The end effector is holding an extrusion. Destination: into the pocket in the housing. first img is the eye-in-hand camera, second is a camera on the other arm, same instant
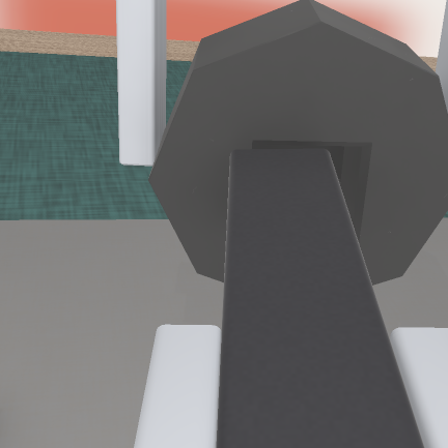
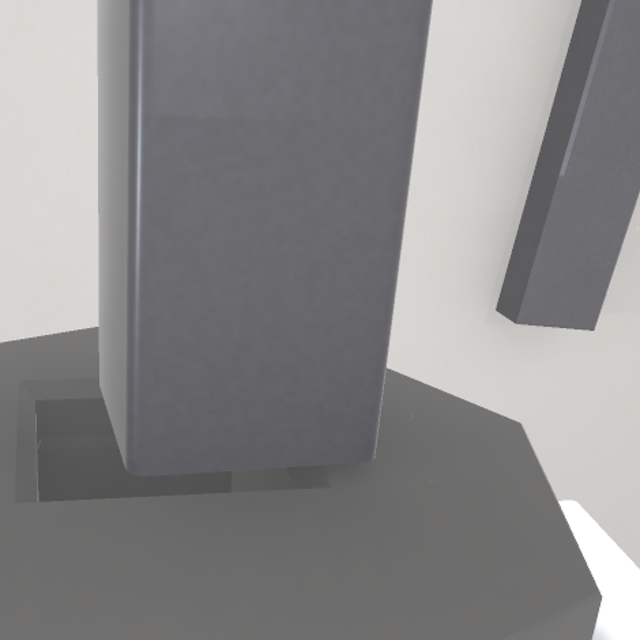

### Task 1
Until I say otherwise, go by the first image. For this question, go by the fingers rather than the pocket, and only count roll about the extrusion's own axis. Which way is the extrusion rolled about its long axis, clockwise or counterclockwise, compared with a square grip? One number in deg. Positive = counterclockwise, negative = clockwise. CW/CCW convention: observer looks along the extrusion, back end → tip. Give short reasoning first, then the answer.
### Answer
Across its tip, its midline runs from [230, 193] to [327, 192]
Square in the fingers, that would run from [230, 192] to [327, 194]
So it's rolled about 2° counterclockwise
Final answer: +2
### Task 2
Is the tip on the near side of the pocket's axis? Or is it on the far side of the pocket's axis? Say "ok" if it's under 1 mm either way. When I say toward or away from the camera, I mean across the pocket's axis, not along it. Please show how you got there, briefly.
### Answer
The first image: tip at [279, 193], pocket at [308, 194]
The second image: tip at [222, 414], pocket at [152, 425]
Let g be the gap along the axis, d the offset away from the first image's camera, and s the offset to the right in the first image
s ≈ -5.9 mm
In the first image it looks -1.4 mm out along the axis: 0.48 g + 0.88 d + 0.04 s = -1.4
In the second image it looks 1.1 mm out along the axis: 0.9 g + 0.4 d - 0.15 s = 1.1
Solving: g = 1.1 mm, d = -1.9 mm
Final answer: Near side
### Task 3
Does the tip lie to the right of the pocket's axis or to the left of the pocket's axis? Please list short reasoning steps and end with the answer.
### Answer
Tip at [279, 193], pocket at [308, 194]
Gap along the axis ≈ 1.1 mm
Pushed straight in, it lands at [279, 190]
Its miss has a component of 28.2 px left
Scale that way ≈ 4.81 px/mm
Offset = 28.2 / 4.81 = 5.9 mm
Final answer: Left
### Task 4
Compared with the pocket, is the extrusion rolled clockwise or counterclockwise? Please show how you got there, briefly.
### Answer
Across its tip, its midline runs from [230, 193] to [327, 192]
Matched to the pocket, that would run from [230, 192] to [327, 194]
So it's rolled about 2° counterclockwise
Final answer: Counterclockwise
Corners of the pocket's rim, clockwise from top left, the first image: [260, 147], [363, 149], [352, 237], [256, 235]
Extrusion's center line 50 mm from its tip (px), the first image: [300, 370]
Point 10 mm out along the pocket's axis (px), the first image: [313, 218]
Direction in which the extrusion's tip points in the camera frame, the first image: [-0.02, -0.47, 0.88]
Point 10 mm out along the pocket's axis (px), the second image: [154, 319]
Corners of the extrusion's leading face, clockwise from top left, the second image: [97, 378], [291, 369], [382, 461], [128, 477]
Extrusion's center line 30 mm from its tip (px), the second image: [241, 53]
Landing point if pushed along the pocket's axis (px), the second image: [221, 426]
